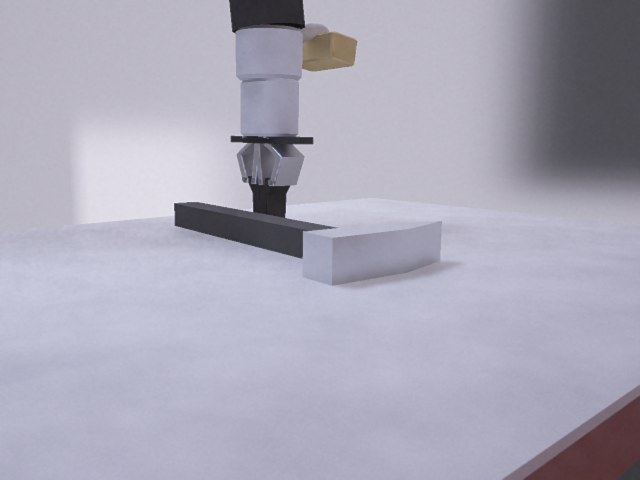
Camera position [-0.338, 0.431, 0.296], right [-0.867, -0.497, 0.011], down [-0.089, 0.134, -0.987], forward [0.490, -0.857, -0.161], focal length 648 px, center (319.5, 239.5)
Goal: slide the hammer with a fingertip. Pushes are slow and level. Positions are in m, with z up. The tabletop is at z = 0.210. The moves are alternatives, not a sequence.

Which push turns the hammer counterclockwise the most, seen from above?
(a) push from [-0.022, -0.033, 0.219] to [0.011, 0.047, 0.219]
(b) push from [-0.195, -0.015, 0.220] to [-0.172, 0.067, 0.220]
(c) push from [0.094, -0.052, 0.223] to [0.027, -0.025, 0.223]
(a)

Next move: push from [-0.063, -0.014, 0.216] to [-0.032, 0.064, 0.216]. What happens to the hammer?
It slides, and turns counterclockwise by about 35° (seen from above).

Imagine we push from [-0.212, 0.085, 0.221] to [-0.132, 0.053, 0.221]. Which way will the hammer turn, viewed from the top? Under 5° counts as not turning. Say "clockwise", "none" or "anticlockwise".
none

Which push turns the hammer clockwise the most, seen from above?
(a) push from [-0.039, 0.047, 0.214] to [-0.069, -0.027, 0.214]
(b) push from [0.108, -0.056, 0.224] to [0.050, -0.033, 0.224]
(a)

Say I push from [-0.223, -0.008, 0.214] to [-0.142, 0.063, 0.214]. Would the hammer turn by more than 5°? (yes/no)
yes

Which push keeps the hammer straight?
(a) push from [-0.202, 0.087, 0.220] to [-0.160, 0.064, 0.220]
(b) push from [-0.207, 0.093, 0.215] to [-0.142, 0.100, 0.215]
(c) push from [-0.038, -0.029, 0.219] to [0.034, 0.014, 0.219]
(a)

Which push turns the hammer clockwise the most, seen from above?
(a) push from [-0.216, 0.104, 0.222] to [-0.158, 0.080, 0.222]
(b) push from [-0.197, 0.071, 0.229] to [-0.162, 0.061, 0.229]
(a)
